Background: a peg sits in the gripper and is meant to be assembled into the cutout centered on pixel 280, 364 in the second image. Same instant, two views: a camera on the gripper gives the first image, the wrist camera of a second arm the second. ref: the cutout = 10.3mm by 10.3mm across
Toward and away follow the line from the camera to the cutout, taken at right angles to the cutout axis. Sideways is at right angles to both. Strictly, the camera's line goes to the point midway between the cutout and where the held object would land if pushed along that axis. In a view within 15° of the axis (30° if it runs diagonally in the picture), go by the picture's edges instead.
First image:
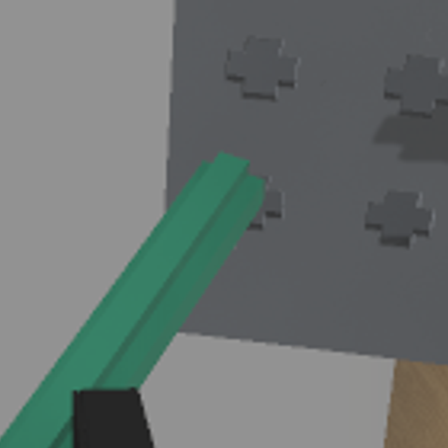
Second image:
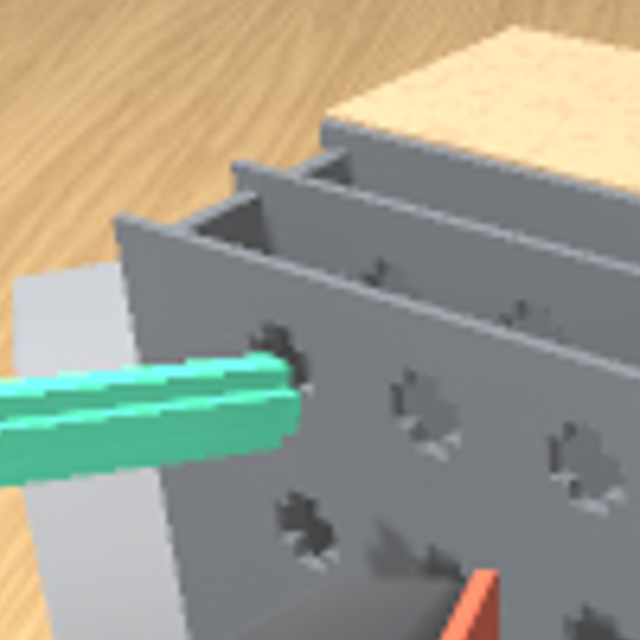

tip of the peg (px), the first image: [235, 179]
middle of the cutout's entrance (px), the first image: [250, 202]
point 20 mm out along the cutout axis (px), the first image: [239, 277]
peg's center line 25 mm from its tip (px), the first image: [162, 283]
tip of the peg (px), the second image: [278, 400]
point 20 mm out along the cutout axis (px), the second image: [151, 436]
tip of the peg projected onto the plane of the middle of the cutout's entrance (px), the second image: [336, 366]
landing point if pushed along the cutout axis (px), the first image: [240, 146]
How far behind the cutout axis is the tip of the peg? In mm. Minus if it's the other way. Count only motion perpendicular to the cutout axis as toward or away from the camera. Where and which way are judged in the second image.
-9.6
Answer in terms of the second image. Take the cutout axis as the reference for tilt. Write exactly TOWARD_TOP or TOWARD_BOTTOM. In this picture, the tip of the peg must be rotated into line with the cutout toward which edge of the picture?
TOWARD_TOP
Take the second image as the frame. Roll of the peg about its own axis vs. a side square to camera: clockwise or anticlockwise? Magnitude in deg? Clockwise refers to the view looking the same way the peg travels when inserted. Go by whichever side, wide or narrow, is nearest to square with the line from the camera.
Hard to tell from this view: probably between 35° clockwise and 3° clockwise. A closer look or another angle would help.
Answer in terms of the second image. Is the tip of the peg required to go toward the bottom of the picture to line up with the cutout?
no
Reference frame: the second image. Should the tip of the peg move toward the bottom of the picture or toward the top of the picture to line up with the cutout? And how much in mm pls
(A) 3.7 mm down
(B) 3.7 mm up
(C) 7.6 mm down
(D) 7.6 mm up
B
